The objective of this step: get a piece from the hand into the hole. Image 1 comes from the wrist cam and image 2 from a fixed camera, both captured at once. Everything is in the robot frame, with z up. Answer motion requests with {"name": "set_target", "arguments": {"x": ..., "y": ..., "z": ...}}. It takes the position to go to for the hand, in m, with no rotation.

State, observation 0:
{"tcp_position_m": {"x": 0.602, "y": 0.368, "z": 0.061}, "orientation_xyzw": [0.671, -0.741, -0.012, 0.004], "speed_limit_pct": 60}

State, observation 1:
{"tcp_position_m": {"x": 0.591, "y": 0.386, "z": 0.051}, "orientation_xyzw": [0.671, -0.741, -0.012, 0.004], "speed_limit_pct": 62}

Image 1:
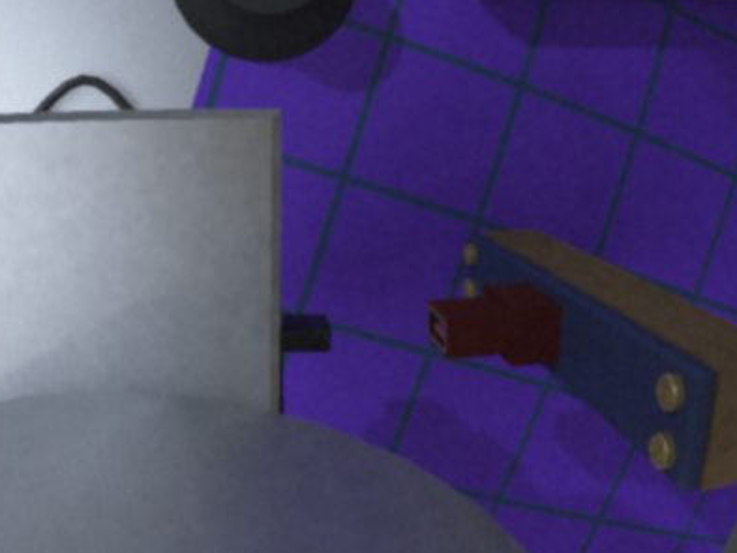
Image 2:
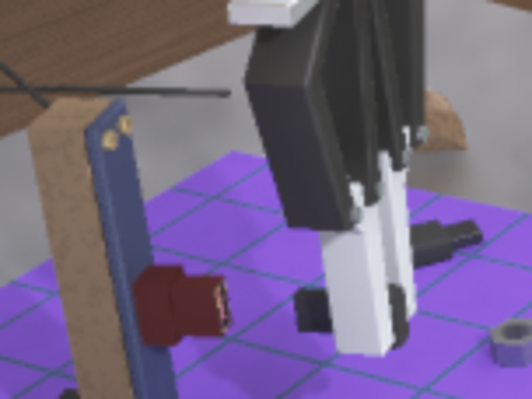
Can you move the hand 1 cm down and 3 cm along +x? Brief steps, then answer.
Now at {"x": 0.591, "y": 0.386, "z": 0.051}
Move by {"x": 0.030, "y": 0.000, "z": -0.010}
x: 0.591 + 0.030 = 0.621
y: 0.386 + 0.000 = 0.386
z: 0.051 - 0.010 = 0.041
Answer: {"name": "set_target", "arguments": {"x": 0.621, "y": 0.386, "z": 0.041}}

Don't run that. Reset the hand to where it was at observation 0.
{"name": "set_target", "arguments": {"x": 0.602, "y": 0.368, "z": 0.061}}
